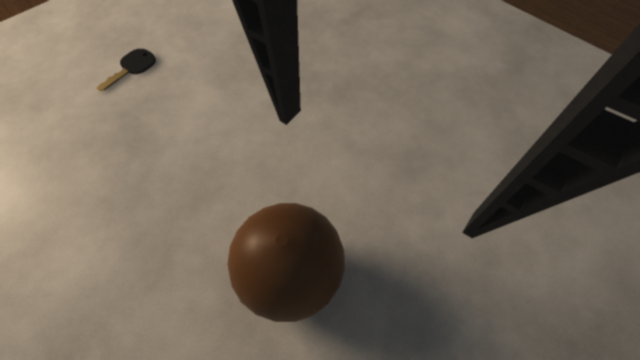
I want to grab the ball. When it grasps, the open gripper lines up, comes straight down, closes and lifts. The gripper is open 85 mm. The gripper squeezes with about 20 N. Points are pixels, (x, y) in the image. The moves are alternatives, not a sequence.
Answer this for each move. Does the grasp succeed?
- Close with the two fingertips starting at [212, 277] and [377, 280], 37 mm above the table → Yes
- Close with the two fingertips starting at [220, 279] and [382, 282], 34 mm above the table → Yes
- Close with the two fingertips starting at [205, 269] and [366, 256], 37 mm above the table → Yes
